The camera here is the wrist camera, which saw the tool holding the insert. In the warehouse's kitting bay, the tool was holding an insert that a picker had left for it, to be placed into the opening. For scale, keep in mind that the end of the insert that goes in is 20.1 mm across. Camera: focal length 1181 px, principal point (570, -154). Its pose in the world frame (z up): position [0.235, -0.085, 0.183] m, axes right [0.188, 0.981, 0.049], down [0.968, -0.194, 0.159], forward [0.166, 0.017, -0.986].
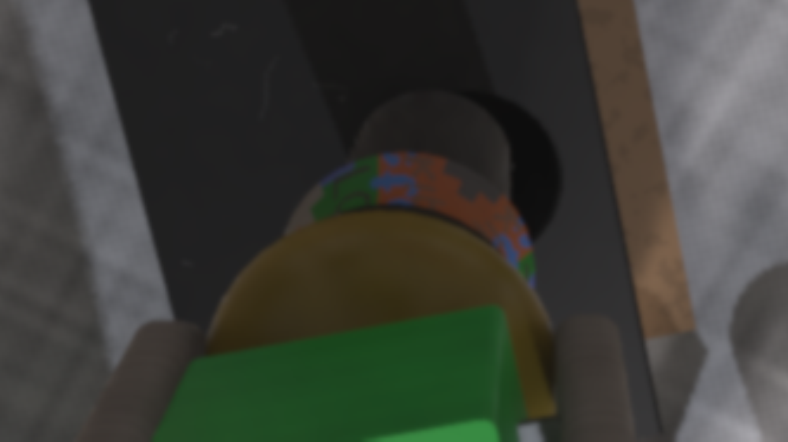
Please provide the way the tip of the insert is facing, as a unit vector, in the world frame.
[-0.01, 0.04, -1.00]
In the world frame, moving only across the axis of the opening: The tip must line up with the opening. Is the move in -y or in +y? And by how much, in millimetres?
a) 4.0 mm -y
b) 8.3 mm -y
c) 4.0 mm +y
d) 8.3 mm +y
c
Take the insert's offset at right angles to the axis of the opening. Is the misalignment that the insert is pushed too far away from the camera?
No
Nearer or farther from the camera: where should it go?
farther
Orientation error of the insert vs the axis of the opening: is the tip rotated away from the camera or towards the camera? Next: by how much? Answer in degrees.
1 degree towards
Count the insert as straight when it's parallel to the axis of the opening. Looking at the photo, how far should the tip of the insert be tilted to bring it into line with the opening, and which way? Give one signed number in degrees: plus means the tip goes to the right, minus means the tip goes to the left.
-2°
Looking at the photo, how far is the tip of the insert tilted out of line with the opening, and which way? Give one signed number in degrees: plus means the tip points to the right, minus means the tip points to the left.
2°
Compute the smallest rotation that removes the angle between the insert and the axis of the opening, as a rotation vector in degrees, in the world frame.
[-2, -1, 0]
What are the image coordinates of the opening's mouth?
(469, 179)
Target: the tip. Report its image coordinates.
(431, 163)
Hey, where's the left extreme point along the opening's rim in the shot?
(379, 170)
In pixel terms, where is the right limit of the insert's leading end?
(507, 172)
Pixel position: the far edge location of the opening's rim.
(459, 262)
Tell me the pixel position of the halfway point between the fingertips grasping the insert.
(381, 359)
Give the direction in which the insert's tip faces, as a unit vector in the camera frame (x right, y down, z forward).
[-0.01, -0.17, 0.98]
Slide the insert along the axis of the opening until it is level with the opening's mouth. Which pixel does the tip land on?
(432, 157)
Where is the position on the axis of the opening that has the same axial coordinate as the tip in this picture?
(469, 185)
